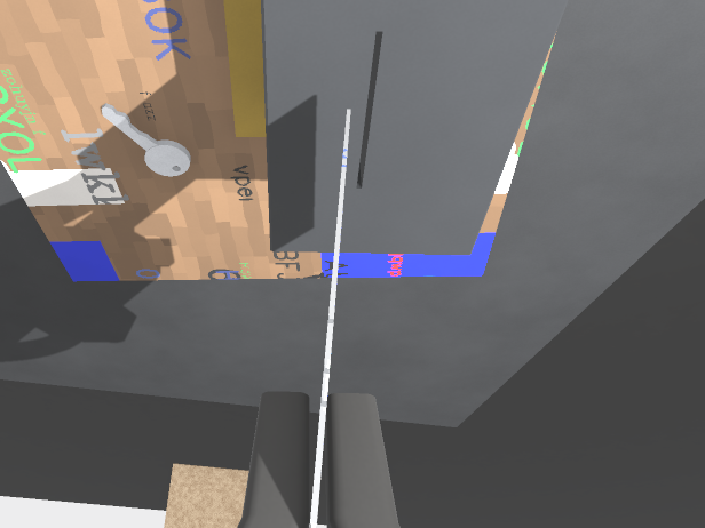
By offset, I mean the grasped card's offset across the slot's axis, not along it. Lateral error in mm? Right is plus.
-7.8 mm

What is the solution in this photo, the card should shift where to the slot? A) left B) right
B

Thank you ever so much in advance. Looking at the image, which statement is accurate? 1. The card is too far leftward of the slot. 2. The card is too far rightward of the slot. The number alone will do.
1

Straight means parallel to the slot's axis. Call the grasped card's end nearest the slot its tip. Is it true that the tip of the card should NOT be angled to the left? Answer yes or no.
no

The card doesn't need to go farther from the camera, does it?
No, it doesn't.

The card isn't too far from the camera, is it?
Yes, it is.
